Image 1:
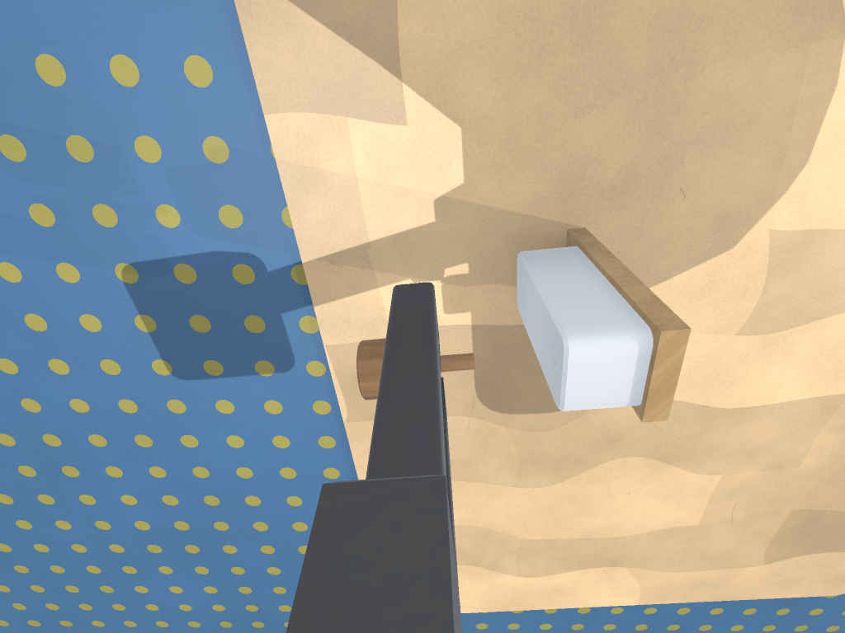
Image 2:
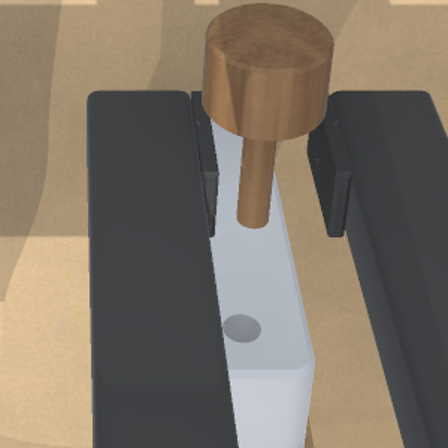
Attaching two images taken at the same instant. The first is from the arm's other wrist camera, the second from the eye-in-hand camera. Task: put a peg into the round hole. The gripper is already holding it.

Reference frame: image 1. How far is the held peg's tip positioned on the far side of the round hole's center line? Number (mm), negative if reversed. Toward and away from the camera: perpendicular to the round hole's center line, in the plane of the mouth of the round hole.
-0.1
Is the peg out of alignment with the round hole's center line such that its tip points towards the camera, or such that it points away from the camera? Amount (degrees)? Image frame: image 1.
0 degrees
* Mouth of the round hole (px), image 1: (553, 354)
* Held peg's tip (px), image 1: (474, 361)
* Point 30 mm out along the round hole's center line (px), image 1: (437, 363)
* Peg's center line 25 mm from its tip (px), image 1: (378, 368)
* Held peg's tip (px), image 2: (252, 217)
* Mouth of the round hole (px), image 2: (241, 328)
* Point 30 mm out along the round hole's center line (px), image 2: (257, 161)
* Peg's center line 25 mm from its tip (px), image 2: (267, 63)
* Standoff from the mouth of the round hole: 20.6 mm
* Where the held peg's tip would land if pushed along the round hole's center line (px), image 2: (242, 329)
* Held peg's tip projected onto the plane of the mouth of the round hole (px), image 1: (554, 354)
